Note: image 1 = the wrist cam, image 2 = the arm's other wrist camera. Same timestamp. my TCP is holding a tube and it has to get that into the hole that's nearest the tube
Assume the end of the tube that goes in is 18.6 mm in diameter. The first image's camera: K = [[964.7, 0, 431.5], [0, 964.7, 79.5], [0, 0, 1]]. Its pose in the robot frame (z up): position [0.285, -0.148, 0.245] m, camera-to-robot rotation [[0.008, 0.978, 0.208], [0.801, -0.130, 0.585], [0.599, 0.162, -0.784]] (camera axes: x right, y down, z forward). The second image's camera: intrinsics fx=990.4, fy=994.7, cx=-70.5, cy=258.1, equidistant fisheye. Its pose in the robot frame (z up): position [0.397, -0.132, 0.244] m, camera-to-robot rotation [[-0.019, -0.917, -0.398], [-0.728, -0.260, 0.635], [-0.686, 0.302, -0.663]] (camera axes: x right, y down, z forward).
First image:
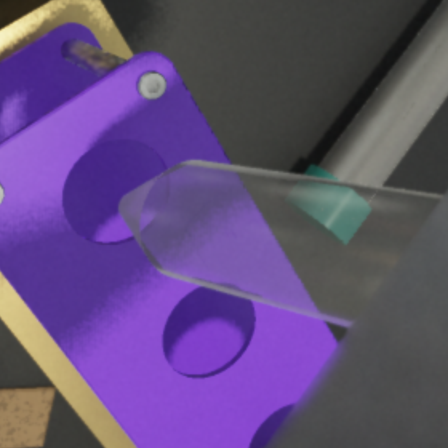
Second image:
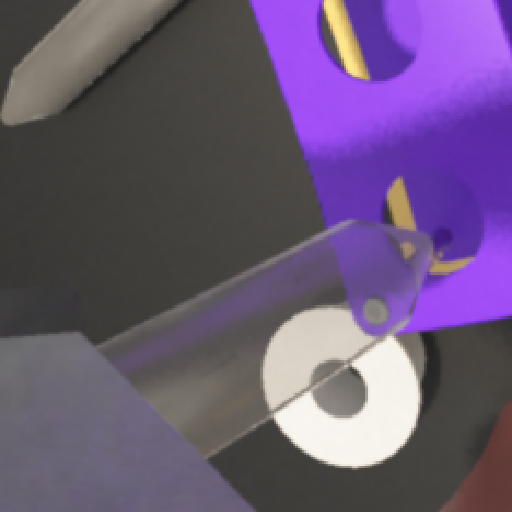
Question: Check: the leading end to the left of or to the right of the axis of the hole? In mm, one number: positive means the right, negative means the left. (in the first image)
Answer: -1

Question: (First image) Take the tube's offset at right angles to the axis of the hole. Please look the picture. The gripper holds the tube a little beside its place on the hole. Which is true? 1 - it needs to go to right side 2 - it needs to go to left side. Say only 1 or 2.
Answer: 1

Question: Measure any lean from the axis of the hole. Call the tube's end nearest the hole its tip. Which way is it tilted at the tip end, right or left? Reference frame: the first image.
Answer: left

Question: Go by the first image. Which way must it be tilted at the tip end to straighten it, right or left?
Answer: right

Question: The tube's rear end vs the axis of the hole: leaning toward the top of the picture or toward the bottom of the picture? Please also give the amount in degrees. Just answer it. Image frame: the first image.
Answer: 5° up

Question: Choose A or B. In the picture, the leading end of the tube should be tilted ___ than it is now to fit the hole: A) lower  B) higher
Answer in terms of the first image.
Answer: B

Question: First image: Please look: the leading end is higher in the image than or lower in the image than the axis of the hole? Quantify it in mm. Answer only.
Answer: 0 mm

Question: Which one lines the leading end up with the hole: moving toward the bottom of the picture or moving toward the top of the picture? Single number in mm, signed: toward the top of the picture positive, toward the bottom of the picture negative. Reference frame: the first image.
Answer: 0
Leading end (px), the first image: (130, 206)
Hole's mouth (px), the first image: (118, 192)
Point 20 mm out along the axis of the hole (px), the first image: (160, 223)
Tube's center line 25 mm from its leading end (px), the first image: (224, 226)
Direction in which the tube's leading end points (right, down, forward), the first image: [-0.77, -0.04, 0.64]
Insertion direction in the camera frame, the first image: [-0.60, -0.16, 0.78]
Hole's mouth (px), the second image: (431, 223)
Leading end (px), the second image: (421, 245)
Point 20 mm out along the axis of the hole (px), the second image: (396, 258)
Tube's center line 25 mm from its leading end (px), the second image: (334, 298)
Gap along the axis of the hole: 10 mm
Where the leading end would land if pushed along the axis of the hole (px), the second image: (437, 227)
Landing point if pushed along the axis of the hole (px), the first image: (110, 191)

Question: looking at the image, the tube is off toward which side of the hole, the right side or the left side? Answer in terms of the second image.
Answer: the right side
